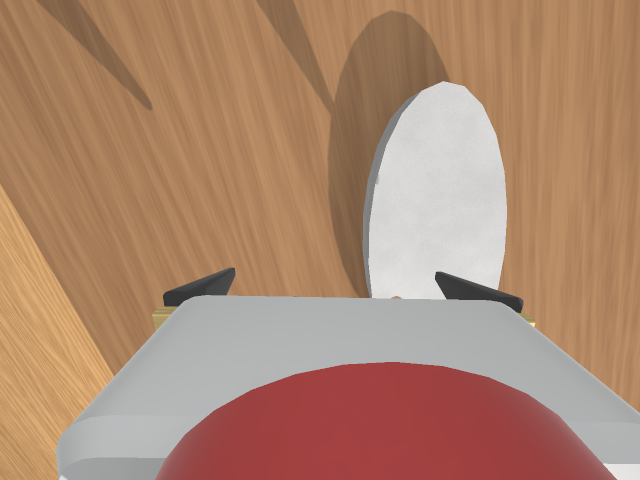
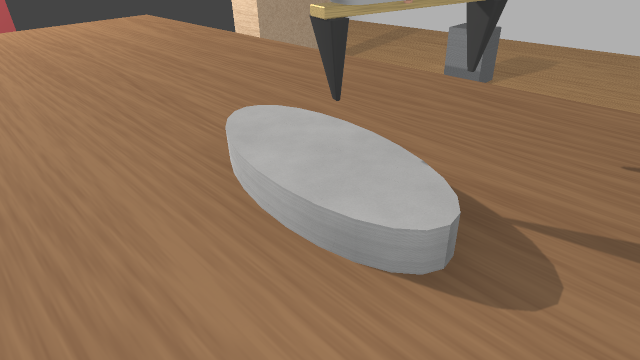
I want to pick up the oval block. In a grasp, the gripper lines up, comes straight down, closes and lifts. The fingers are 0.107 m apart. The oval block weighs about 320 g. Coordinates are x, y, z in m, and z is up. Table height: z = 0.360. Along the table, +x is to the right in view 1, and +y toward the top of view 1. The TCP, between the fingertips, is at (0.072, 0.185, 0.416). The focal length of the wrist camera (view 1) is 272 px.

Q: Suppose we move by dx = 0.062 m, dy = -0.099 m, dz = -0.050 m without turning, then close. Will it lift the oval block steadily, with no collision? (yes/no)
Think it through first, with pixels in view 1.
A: Open fingertips: (340, 357) and (470, 359)
Their height above the table: 0.006 m
Way in: clear.
The fingers overlap it by 0.020 m from their tips.
They meet a corner or a slope.
That's too steep for friction to hold.
Answer: no

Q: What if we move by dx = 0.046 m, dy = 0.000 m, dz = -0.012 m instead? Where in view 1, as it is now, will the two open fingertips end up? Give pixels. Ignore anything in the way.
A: (321, 262) and (505, 266)

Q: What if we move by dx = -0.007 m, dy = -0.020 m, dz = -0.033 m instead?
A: (242, 277) and (401, 280)

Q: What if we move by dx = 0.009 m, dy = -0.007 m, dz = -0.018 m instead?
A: (260, 269) and (437, 272)

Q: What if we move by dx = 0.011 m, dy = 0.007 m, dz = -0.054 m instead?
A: (271, 231) and (421, 234)
